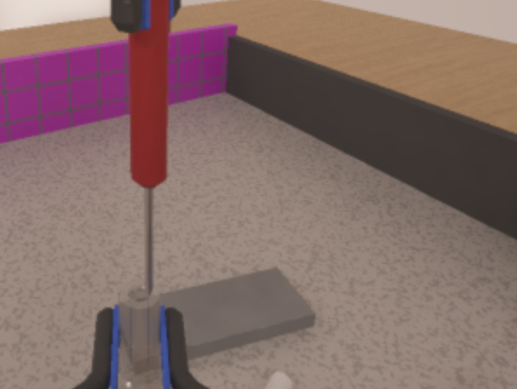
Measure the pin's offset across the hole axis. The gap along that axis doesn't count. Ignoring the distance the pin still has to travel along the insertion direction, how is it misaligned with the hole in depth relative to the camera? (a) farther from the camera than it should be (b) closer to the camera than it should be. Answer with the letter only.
b

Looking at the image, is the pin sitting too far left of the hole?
No
